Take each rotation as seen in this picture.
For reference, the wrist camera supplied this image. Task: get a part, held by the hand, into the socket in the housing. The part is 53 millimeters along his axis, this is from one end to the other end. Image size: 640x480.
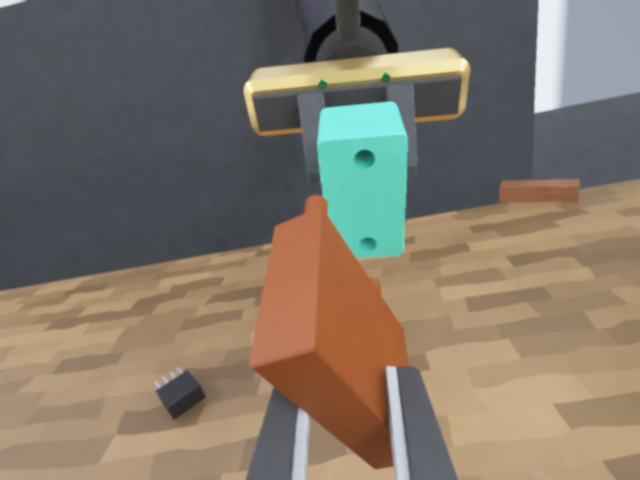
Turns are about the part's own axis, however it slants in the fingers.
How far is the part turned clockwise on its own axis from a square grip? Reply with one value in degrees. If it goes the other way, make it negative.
-25
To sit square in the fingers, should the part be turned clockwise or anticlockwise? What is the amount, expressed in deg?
25° clockwise
